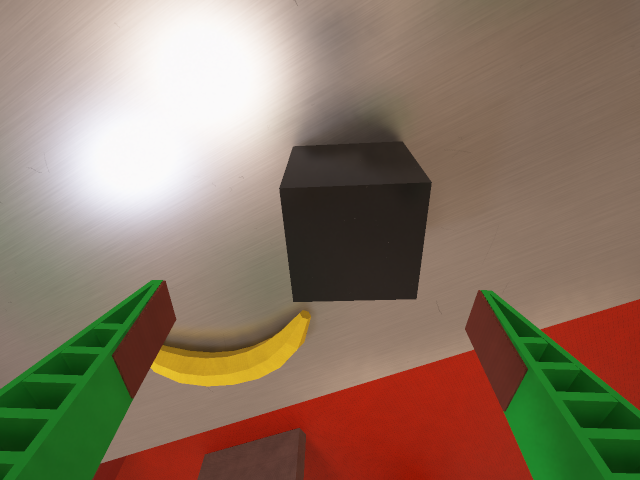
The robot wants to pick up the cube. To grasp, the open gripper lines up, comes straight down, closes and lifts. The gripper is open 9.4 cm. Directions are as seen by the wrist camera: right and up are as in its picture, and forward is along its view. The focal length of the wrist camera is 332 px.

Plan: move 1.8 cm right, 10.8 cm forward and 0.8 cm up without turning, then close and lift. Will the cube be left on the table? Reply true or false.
true

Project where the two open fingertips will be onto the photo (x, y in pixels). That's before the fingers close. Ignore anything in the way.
(274, 256) and (421, 261)
